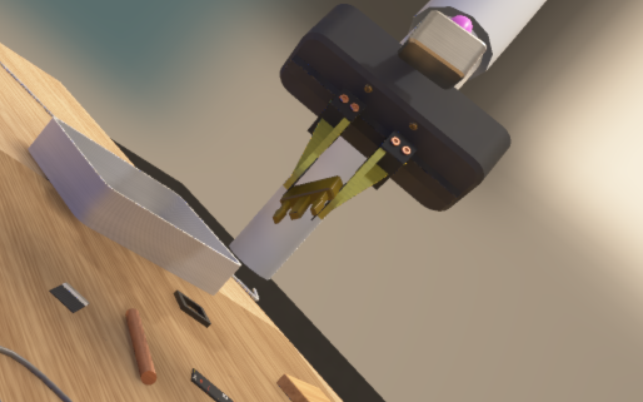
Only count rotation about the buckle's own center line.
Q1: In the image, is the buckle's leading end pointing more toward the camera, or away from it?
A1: Toward
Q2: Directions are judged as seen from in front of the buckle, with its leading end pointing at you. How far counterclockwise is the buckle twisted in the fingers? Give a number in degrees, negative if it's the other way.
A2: -32
